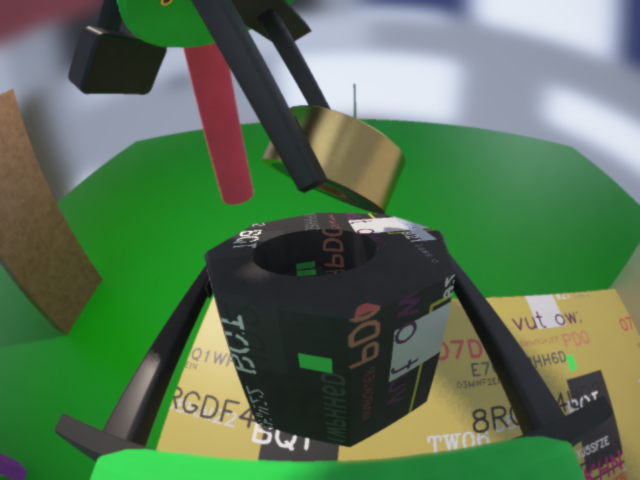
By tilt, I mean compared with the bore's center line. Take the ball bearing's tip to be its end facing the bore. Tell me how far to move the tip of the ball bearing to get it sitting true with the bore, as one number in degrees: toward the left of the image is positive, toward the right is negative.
-27.3°
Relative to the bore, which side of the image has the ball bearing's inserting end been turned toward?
Left
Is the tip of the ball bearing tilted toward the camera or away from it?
toward
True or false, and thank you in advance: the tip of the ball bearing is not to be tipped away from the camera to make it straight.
False
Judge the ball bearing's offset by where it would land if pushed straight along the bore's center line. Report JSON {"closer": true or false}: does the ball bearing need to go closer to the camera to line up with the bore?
{"closer": false}
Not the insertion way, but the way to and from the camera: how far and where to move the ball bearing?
1.4 mm farther from the camera
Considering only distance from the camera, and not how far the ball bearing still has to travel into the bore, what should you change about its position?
Move it farther from the camera
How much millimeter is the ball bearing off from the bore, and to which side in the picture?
3.9 mm to the right
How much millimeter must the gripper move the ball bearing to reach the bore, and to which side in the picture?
3.9 mm to the left
